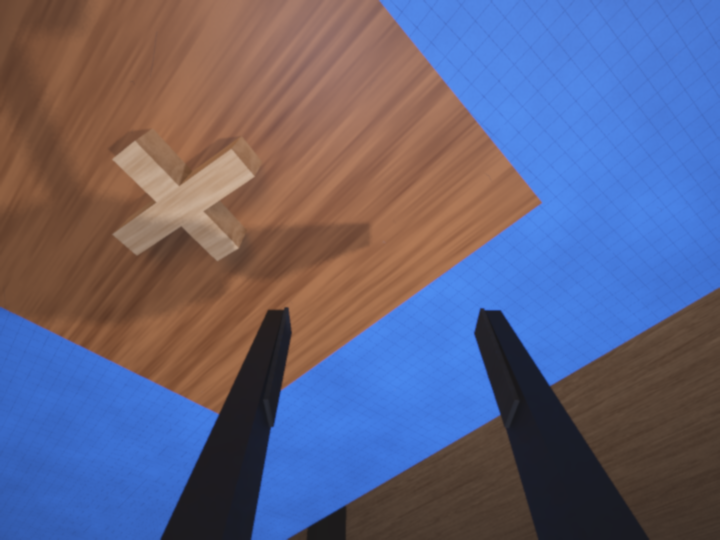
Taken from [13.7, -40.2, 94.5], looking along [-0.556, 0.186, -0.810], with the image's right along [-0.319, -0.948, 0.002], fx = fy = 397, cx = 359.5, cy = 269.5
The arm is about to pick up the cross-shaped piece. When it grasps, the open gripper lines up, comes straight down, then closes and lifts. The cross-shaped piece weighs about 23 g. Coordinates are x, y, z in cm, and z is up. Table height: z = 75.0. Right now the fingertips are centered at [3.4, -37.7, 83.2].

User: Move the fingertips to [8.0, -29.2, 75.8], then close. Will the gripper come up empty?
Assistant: No

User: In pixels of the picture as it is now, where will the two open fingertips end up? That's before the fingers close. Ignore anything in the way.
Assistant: [121, 198] and [262, 198]

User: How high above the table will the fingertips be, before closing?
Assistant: 0.8 cm

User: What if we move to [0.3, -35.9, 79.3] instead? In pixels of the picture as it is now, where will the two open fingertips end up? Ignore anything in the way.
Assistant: [294, 318] and [433, 319]

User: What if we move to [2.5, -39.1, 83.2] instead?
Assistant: [332, 326] and [516, 327]

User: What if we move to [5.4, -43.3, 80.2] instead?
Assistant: [409, 198] and [592, 199]

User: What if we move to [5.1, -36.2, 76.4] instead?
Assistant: [266, 210] and [408, 211]

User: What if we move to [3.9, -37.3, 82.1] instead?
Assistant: [280, 296] and [459, 296]

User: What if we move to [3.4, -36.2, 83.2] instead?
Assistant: [254, 329] and [436, 330]

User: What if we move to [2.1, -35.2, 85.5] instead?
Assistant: [233, 403] and [429, 404]
